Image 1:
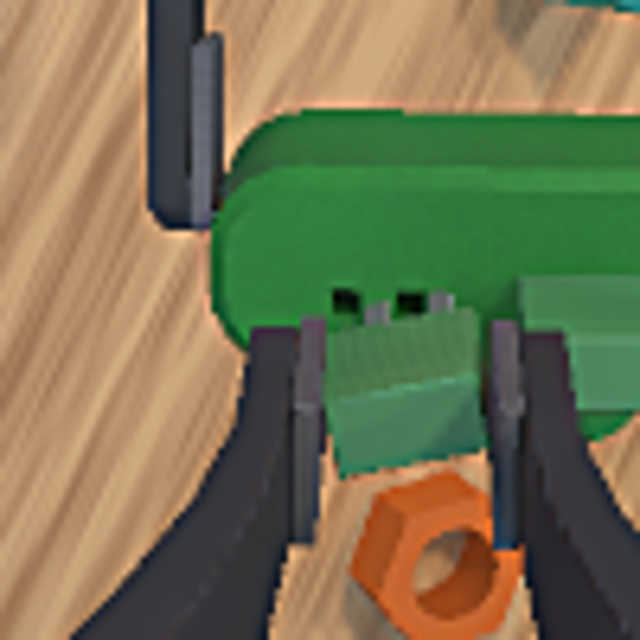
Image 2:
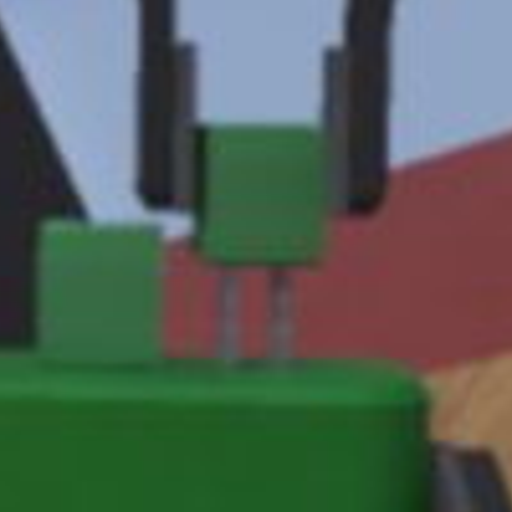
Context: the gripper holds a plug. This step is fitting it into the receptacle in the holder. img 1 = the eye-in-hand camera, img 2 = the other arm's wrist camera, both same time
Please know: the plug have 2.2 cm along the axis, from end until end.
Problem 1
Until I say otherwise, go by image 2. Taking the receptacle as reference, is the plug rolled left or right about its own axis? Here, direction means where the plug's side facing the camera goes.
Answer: right
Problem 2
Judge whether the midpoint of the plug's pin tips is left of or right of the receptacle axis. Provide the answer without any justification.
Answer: left
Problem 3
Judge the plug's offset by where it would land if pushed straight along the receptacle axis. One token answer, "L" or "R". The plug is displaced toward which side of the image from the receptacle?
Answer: L
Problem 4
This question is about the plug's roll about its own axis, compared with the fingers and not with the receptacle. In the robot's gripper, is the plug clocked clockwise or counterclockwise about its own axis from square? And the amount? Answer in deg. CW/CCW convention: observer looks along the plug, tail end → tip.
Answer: 13° counterclockwise
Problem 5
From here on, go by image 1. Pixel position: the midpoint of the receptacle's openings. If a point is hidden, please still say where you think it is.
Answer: [378, 306]
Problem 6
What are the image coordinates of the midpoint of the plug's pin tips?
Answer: [409, 306]
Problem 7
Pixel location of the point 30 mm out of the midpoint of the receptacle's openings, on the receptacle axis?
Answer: [369, 478]
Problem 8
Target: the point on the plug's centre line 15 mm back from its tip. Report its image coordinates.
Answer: [407, 384]
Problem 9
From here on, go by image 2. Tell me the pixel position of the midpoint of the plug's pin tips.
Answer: [253, 364]
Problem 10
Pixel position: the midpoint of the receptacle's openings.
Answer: [279, 366]
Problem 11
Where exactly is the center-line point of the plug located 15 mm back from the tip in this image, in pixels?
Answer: [258, 202]
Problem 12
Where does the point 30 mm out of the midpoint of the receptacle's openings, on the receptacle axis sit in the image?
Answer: [289, 41]
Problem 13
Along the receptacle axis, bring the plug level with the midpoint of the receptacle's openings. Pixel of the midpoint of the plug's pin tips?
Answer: [253, 365]
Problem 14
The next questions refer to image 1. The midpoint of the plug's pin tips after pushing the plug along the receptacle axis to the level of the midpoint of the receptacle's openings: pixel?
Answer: [409, 305]
